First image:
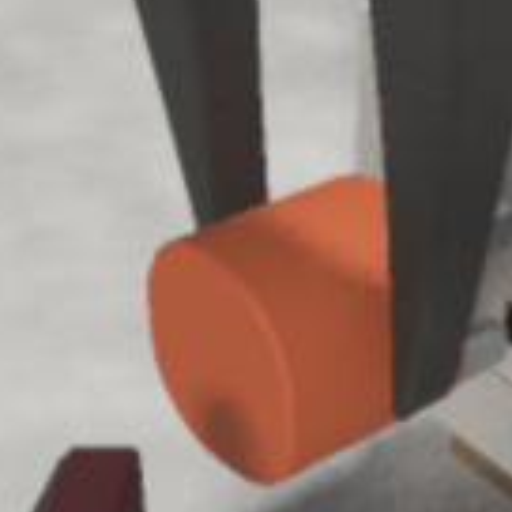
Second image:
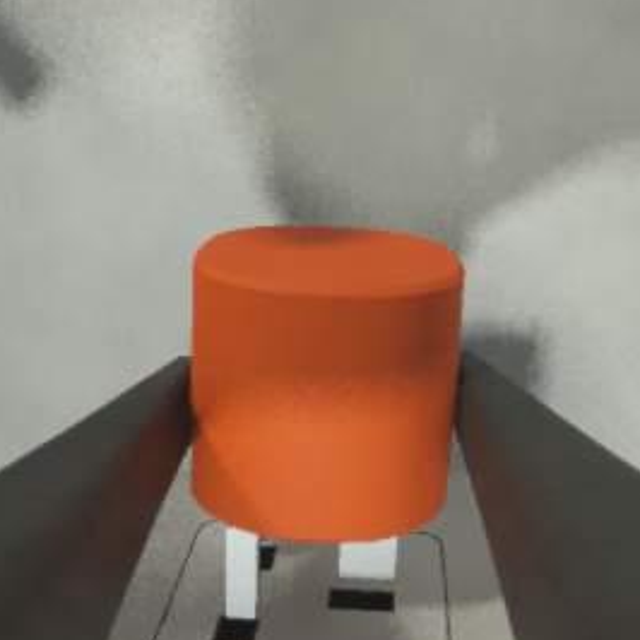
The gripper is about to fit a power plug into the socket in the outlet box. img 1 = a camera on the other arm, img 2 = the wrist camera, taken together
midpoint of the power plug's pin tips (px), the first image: (462, 256)
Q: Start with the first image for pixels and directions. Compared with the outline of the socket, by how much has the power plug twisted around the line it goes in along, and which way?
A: Anticlockwise, 2°.
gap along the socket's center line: 4 mm
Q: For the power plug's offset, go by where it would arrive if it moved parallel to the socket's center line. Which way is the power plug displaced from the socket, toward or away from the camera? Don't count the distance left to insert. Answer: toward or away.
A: away
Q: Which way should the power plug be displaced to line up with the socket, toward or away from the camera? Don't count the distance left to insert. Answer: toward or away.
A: toward
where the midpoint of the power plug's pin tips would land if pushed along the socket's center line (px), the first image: (480, 248)
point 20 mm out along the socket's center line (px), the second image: (314, 479)
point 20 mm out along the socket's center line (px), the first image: (390, 288)
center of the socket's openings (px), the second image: (310, 597)
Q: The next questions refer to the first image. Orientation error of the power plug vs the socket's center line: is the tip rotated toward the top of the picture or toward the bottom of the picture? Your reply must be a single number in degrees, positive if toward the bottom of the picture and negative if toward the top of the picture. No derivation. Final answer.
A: +1
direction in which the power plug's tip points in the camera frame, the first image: [0.75, -0.38, 0.54]
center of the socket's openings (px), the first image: (482, 245)
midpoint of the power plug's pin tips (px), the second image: (314, 572)
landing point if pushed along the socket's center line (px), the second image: (314, 594)
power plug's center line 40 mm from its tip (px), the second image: (326, 319)
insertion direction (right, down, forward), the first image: [0.75, -0.39, 0.54]
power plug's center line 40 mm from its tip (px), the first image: (265, 345)
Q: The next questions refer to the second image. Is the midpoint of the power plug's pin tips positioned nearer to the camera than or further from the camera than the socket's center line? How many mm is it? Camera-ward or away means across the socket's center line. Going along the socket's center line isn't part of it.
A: further, 1 mm
